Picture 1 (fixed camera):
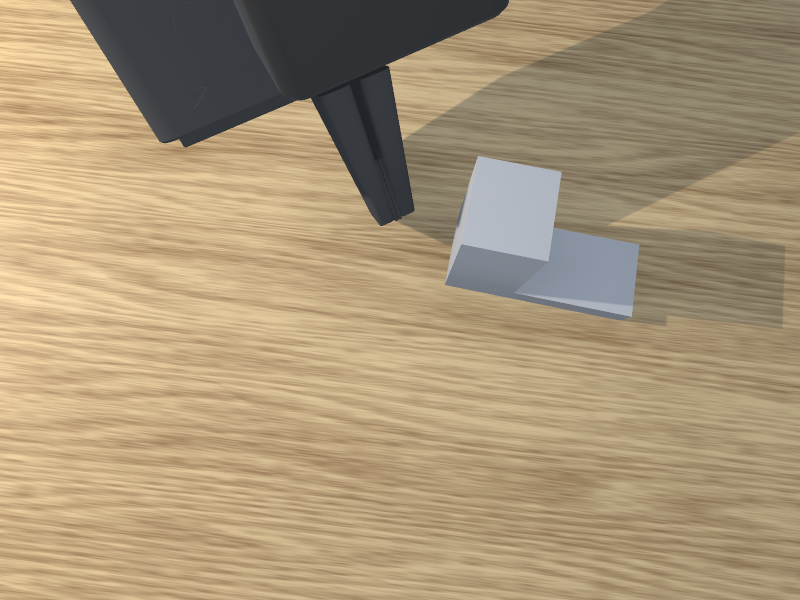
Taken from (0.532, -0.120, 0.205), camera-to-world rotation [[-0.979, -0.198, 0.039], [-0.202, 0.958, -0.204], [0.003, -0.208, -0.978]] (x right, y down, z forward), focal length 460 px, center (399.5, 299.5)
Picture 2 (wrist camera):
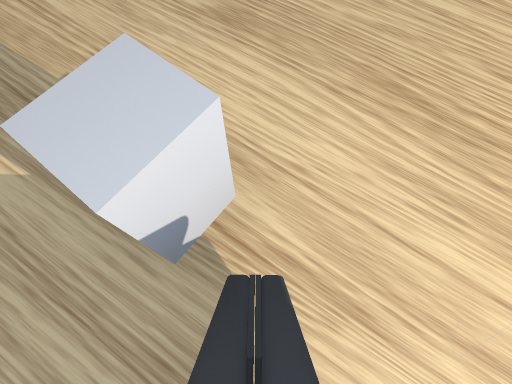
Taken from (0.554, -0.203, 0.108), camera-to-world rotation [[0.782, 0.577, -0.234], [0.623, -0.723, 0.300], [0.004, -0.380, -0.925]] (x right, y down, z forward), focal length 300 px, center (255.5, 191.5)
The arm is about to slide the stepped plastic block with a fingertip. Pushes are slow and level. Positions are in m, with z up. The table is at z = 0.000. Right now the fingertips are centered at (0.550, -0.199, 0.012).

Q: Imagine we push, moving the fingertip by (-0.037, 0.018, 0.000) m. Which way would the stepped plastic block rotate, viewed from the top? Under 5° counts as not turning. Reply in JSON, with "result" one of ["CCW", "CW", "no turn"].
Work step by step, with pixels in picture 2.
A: The push goes from (255, 296) to (205, 183).
In picture 2, it goes mostly up.
The center of mass is at (139, 163). Projected to the push's height, it's at (151, 178).
The push's line passes right of the center of mass.
Pushing up, right of the center of mass, turns it counterclockwise.
Answer: {"result": "CCW"}

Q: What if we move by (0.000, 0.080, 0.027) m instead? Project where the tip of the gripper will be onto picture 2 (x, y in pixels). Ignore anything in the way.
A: (419, 73)

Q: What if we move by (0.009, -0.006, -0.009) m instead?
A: (265, 330)
